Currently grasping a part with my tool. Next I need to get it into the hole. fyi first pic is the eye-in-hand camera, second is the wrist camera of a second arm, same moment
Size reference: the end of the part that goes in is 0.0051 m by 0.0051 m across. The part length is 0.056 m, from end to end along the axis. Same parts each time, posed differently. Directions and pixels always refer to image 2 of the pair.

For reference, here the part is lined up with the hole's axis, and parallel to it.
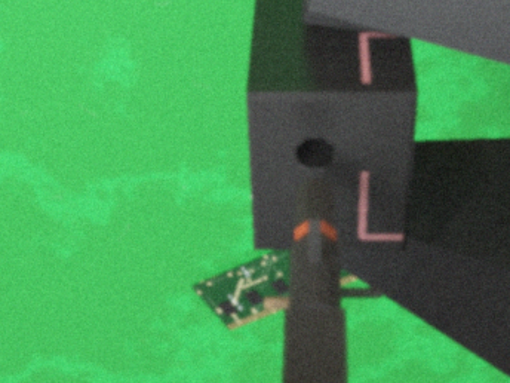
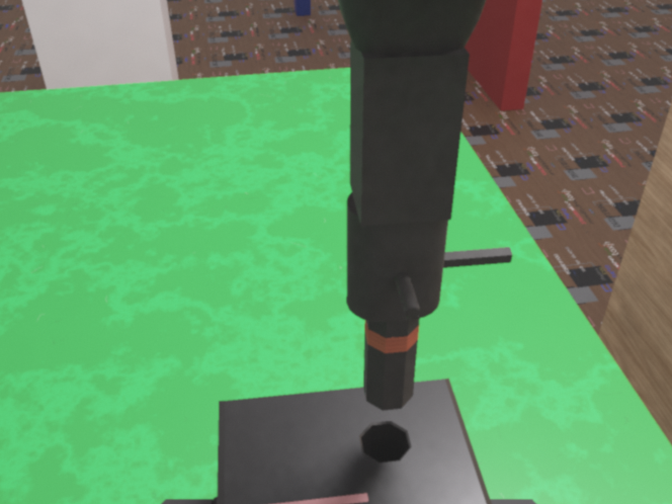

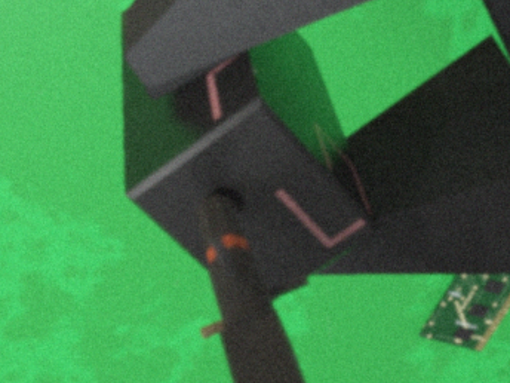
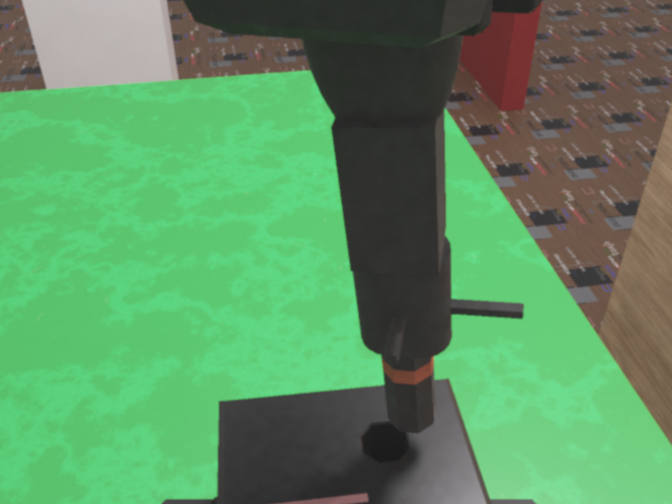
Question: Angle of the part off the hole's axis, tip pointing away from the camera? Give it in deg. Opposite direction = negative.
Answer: 4.4
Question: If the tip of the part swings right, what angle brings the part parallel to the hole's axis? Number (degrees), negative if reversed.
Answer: -5.7
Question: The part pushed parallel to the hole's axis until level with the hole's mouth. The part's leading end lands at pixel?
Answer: [409, 439]
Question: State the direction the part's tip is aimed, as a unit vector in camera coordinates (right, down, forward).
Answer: [0.10, 0.76, 0.64]
